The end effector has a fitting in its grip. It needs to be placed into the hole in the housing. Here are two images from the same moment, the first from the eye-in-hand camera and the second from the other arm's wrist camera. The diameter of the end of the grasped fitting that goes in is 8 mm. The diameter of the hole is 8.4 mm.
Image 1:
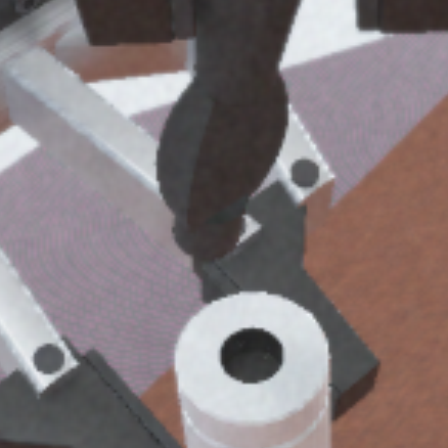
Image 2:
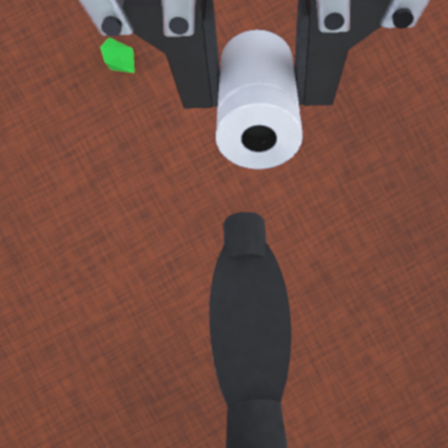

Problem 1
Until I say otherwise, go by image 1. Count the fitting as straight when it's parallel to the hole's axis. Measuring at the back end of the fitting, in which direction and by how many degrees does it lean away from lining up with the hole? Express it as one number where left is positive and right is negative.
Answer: -8°

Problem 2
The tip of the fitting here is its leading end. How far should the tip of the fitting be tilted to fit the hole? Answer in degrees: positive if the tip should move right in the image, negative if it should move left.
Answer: +8°

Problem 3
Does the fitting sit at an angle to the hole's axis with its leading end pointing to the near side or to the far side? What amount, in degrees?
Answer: 7° to the far side

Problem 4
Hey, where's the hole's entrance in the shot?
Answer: [251, 355]

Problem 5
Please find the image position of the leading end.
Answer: [206, 232]

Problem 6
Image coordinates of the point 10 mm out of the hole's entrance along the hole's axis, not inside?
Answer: [248, 312]

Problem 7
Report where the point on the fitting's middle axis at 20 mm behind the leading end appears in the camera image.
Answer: [223, 137]

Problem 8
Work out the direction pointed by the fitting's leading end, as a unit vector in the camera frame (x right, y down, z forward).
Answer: [-0.11, 0.58, 0.81]

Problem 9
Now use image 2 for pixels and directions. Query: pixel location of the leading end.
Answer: [244, 222]

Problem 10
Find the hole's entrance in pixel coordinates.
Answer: [259, 138]

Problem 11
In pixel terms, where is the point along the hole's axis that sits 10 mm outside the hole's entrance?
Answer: [259, 168]

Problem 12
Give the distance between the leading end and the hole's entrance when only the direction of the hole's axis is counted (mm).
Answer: 27.3

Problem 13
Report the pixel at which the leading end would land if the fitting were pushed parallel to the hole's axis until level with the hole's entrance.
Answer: [244, 130]

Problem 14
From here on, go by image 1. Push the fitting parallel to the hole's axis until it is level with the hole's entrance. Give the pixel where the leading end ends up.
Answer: [219, 357]

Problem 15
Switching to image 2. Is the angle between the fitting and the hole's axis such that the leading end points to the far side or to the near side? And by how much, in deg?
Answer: 10° to the near side
